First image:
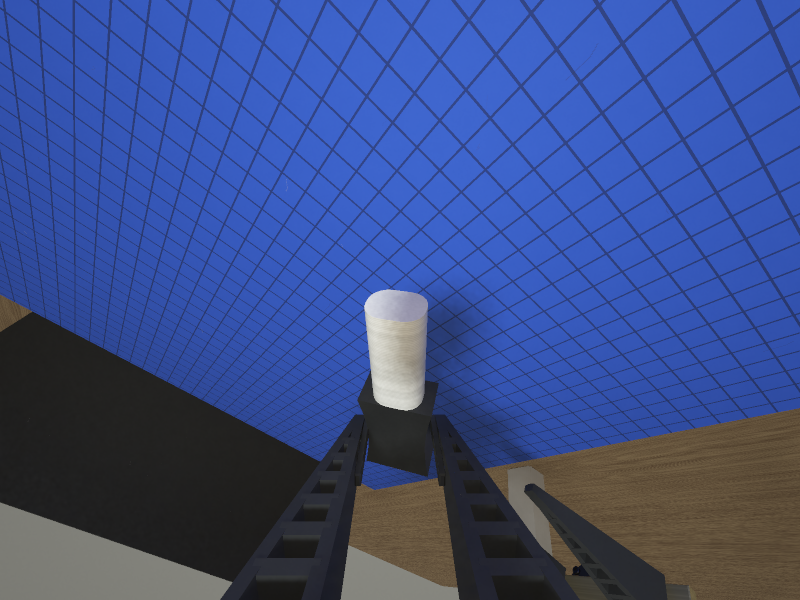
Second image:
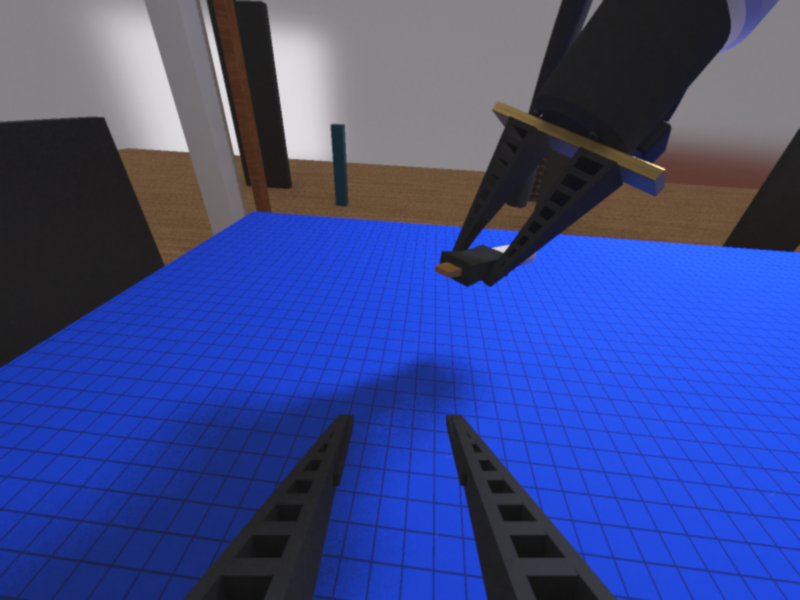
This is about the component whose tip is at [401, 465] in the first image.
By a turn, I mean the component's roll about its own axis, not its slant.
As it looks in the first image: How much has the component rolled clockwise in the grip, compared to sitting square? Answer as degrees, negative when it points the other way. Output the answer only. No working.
15

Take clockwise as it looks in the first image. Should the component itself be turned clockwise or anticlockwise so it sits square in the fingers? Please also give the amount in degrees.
anticlockwise, 15°

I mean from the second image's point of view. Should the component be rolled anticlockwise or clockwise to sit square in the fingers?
clockwise

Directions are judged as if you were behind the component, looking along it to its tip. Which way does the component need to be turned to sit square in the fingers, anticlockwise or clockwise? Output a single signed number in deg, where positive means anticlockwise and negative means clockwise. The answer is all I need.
15
